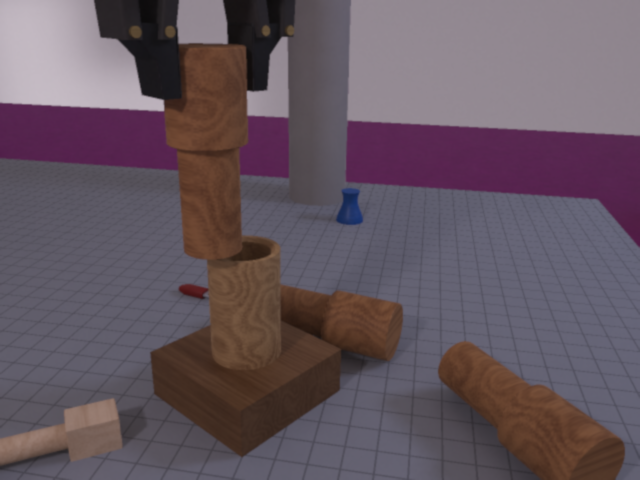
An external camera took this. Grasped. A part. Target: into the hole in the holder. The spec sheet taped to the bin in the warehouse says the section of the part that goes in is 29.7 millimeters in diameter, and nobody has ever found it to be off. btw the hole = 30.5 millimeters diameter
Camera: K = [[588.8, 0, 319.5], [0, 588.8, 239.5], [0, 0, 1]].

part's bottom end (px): (213, 248)
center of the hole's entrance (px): (243, 248)
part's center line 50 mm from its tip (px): (208, 152)
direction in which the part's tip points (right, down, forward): [-0.02, 0.93, 0.36]
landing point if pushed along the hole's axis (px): (213, 259)
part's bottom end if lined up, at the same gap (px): (243, 237)
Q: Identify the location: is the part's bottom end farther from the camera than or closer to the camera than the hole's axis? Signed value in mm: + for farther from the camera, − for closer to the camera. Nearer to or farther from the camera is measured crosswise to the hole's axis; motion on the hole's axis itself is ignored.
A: -13.8
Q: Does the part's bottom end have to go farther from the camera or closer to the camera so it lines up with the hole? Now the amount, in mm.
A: farther, 13.8 mm
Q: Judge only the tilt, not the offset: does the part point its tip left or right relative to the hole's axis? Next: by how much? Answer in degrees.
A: 0.0°
